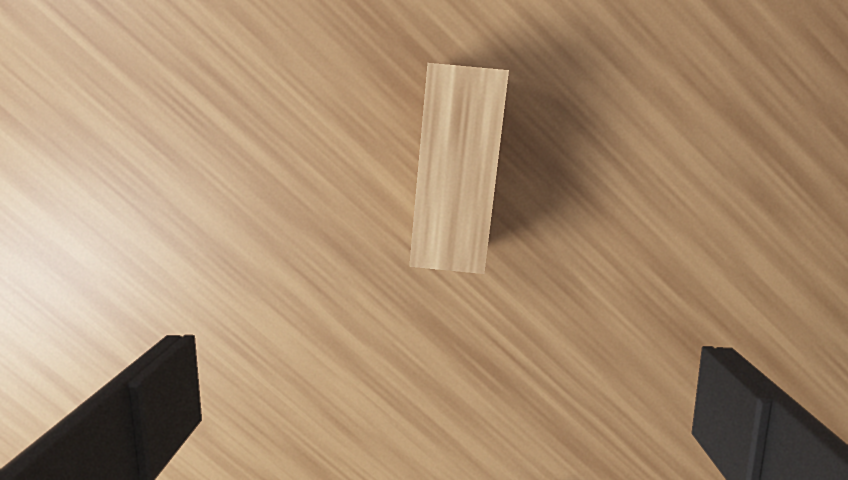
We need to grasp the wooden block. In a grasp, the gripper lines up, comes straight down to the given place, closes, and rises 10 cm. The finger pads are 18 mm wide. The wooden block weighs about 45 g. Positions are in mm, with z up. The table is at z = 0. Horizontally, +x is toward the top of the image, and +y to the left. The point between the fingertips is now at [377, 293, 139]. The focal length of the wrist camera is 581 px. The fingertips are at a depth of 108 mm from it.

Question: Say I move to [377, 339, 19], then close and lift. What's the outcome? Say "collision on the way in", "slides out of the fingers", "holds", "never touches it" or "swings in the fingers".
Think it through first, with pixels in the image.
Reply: Open fingertips: [212, 236] and [445, 240]
Their height above the table: 19 mm
Way in: a finger hits the wooden block at [451, 230].
Answer: collision on the way in

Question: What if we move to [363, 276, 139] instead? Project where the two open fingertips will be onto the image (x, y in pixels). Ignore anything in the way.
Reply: [288, 445] and [776, 459]

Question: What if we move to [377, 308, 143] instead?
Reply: [107, 386] and [617, 400]

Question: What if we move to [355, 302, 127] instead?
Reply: [190, 442] and [617, 454]

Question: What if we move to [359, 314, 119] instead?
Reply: [149, 408] and [552, 419]
